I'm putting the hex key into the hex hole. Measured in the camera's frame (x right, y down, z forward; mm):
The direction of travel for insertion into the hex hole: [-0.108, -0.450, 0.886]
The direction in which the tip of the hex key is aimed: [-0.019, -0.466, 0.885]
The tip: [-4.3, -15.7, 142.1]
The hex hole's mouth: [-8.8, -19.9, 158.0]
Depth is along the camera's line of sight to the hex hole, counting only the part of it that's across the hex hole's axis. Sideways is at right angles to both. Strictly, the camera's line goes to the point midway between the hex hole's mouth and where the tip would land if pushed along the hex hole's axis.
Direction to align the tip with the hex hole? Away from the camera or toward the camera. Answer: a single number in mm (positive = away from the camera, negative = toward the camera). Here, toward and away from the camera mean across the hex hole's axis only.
3.0

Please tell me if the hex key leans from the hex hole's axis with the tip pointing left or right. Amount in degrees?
Right, 5.2 degrees

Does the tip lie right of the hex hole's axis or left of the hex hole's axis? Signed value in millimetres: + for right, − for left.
3.3
